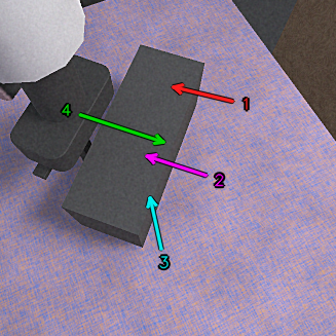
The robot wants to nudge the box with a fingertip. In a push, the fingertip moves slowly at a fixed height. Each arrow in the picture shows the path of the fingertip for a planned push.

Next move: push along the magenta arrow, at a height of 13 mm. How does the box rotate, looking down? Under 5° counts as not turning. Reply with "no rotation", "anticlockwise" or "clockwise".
no rotation
